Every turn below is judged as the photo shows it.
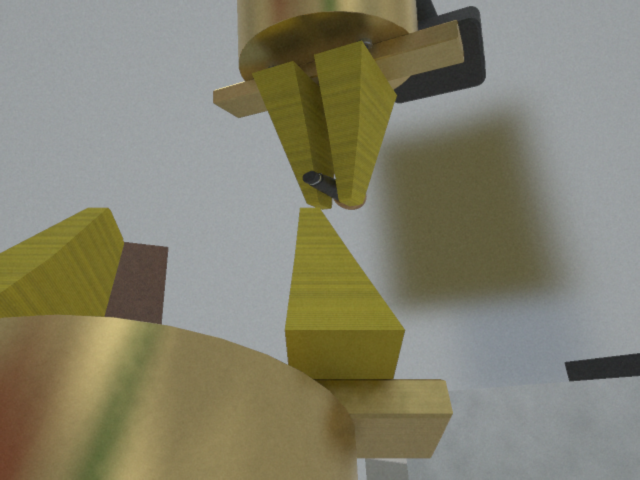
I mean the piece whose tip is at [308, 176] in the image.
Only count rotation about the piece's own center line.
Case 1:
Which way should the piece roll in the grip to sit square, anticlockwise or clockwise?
Clockwise
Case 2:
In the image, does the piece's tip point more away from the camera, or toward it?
Toward
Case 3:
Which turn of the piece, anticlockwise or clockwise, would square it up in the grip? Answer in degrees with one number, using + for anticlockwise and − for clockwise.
-18
